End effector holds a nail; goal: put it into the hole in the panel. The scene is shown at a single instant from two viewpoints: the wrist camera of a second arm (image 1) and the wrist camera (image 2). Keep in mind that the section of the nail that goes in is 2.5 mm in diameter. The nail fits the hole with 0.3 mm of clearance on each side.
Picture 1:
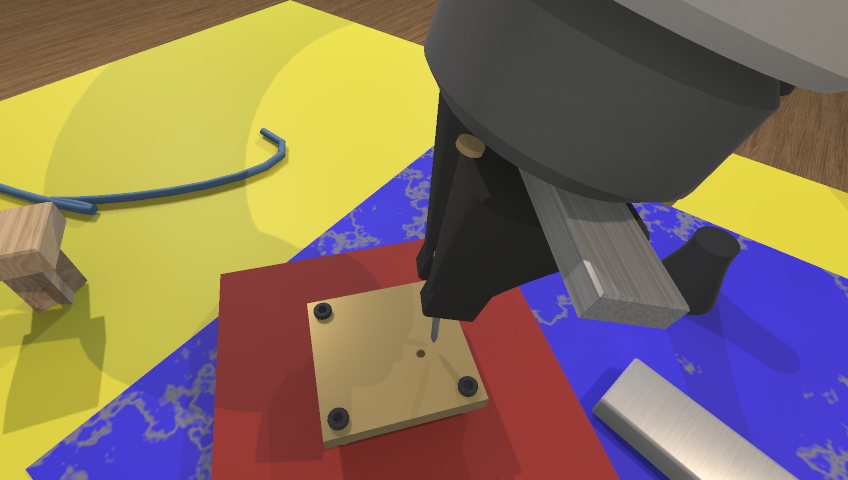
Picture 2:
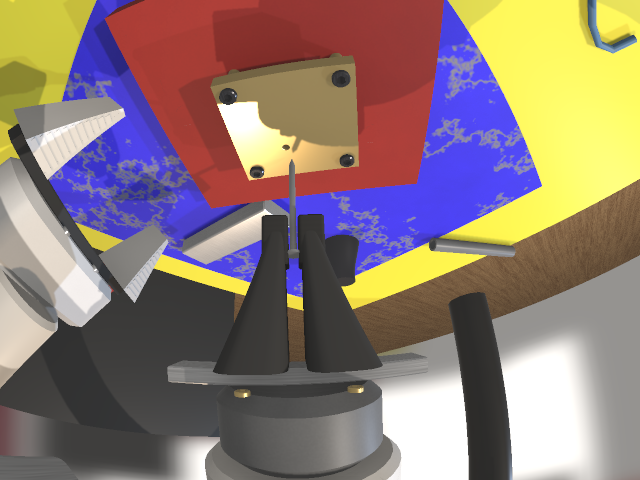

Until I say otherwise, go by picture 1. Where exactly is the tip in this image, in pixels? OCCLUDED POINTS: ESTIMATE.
[433, 342]
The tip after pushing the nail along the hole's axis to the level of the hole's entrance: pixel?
[433, 346]
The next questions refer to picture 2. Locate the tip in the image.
[291, 159]
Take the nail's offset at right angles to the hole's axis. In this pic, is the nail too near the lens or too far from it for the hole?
Too far
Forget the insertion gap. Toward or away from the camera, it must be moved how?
Toward the camera
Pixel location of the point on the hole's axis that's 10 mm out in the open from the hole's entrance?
[285, 163]
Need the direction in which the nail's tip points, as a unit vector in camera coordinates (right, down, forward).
[-0.06, -0.86, 0.51]
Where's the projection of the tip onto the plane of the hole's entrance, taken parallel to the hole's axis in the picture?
[291, 155]
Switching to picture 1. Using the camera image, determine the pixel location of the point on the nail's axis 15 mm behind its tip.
[436, 319]
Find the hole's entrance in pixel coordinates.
[420, 353]
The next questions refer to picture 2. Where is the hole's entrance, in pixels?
[285, 147]
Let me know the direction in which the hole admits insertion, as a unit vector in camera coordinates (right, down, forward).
[-0.06, -0.86, 0.51]
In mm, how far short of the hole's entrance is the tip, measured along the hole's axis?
2.5 mm
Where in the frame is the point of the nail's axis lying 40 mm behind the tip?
[293, 237]
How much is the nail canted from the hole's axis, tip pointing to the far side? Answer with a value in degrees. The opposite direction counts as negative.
0
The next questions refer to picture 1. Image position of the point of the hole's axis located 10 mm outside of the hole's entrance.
[421, 339]
